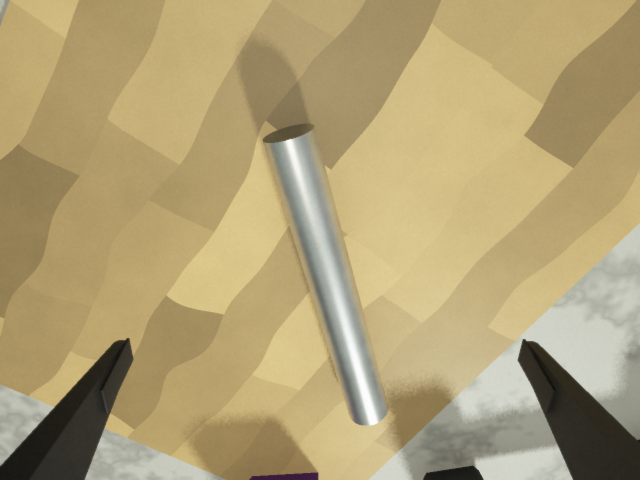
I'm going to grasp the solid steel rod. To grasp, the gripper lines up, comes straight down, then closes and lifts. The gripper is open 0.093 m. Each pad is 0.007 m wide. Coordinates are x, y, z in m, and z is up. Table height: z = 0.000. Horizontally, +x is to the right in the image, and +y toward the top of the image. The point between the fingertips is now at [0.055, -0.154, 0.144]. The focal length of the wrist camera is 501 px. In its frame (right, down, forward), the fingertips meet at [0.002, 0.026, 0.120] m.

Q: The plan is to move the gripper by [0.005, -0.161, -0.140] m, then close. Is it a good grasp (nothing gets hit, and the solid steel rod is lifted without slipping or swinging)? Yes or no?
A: No

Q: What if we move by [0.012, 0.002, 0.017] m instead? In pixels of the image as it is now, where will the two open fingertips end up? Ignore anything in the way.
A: [163, 395] and [609, 395]

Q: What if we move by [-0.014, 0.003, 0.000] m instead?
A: [68, 340] and [461, 341]
